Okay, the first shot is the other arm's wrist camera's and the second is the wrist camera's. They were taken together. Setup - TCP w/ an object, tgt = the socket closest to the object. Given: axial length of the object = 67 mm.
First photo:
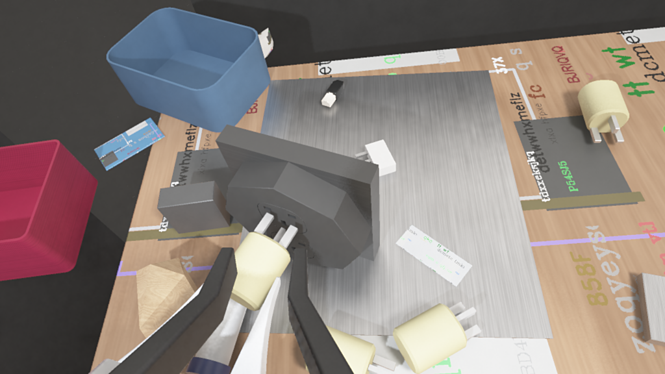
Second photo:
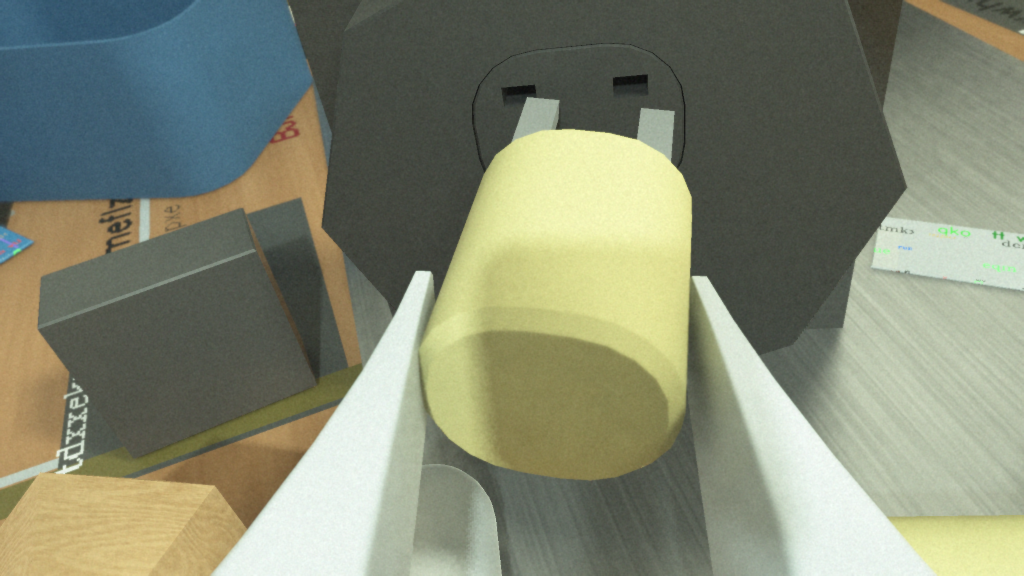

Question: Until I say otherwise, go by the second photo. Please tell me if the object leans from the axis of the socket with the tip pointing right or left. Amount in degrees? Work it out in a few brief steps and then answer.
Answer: Tip at [595, 153]
50 mm back along its center line: [561, 328]
If it were straight, that would be at [595, 326]
The difference has a component of 33.9 px left
At about 6.46 px/mm, that's 33.9 / 6.46 = 5.2 mm
Its tail end leans asin(5.2 / 50) = 6° that way, so its tip points right
Final answer: 6° right

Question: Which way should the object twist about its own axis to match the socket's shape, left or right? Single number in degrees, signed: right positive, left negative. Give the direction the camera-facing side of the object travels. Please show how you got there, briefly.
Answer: Across its tip, its midline runs from [526, 146] to [666, 161]
Matched to the socket, that would run from [527, 155] to [667, 152]
So it's rolled about 8° right
Final answer: -8

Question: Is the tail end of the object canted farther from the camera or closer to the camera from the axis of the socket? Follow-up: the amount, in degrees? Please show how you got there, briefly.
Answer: Tip at [595, 153]
50 mm back along its center line: [561, 328]
If it were straight, that would be at [595, 326]
The difference has a component of 3.8 px farther from the camera
At about 4.62 px/mm, that's 3.8 / 4.62 = 0.8 mm
Its tail end leans asin(0.8 / 50) = 1° that way, so its tip points closer to the camera
Final answer: 1° farther

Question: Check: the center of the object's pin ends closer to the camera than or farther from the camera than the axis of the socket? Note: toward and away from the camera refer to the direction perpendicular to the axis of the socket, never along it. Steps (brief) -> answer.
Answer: The second photo: tip at [595, 153], socket at [578, 133]
The first photo: tip at [283, 226], socket at [282, 218]
Let g be the gap along the axis, d the offset away from the second photo's camera, and s the offset to the right in the second photo
s ≈ 3.6 mm
In the second photo it looks 3.9 mm out along the axis: 0.51 g + 0.86 d - 0.02 s = 3.9
In the first photo it looks 4.8 mm out along the axis: 0.93 g + 0.36 d - 0.12 s = 4.8
Solving: g = 5.0 mm, d = 1.7 mm
Final answer: Farther
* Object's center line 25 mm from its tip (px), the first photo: [266, 251]
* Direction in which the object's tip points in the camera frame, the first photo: [0.48, -0.75, 0.45]
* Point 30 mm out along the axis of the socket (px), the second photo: [575, 220]
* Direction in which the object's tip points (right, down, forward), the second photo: [0.18, -0.67, 0.72]
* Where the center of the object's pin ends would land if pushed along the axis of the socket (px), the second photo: [595, 140]
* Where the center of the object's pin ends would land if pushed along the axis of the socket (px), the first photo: [286, 221]

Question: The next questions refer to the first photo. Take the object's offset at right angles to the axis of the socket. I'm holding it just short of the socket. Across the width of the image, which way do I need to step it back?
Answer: To the left.

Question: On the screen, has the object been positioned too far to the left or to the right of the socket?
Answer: It has been positioned too far to the right.
